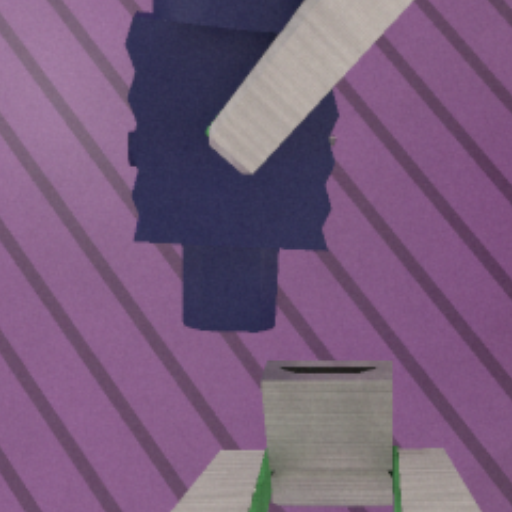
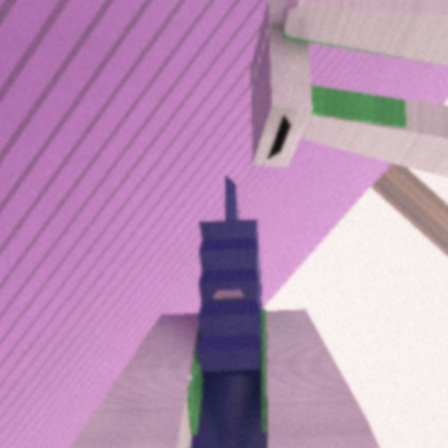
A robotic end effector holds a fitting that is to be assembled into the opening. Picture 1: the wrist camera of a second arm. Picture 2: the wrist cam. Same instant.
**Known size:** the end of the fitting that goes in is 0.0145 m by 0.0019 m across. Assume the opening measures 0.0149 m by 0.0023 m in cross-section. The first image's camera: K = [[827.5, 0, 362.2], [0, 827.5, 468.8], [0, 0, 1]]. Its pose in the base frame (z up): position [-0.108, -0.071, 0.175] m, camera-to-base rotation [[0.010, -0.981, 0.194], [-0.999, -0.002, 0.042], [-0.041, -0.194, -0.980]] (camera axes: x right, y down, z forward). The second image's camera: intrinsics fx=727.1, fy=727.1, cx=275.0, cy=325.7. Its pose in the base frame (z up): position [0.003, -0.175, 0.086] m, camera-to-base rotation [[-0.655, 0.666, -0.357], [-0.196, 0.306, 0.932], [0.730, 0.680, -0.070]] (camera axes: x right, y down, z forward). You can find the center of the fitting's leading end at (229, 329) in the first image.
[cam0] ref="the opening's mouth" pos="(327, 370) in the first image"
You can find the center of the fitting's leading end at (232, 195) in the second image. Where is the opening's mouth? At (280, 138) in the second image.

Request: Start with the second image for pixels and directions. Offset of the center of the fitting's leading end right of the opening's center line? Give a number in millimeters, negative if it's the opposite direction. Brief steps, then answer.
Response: Tip at (232, 195), opening at (280, 138)
Gap along the axis ≈ 3.9 mm
Pushed straight in, it lands at (232, 178)
Its miss has a component of 49.1 px left
Scale that way ≈ 5.15 px/mm
Offset = 49.1 / 5.15 = 9.5 mm
Final answer: -9.5
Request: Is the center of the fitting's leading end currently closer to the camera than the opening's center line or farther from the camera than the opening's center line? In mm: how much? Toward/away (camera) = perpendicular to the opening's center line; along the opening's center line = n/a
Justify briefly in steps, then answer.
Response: The second image: tip at (232, 195), opening at (280, 138)
The first image: tip at (229, 329), opening at (327, 370)
Let g be the gap along the axis, d the offset away from the second image's camera, and s the offset to the right in the second image
s ≈ -9.5 mm
In the second image it looks 10.8 mm out along the axis: 0.85 g + 0.53 d + 0.02 s = 10.8
In the first image it looks -15.2 mm across the axis (right is positive): -1.0 d + 0.09 s = -15.2
Solving: g = 4.0 mm, d = 14.3 mm
Final answer: Farther, 14.3 mm
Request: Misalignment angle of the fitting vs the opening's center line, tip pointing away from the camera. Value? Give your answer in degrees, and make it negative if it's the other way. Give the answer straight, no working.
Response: 7
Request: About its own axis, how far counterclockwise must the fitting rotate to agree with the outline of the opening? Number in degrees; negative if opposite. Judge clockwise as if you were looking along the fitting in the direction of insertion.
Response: -12
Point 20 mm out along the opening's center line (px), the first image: (321, 240)
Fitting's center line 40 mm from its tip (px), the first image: (235, 47)
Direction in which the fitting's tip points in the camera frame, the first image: [-0.10, 0.85, 0.52]
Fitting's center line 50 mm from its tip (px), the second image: (235, 436)
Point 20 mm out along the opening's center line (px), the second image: (284, 237)
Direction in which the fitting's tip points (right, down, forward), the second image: [-0.04, -0.91, 0.42]
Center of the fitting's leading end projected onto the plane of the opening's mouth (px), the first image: (232, 352)
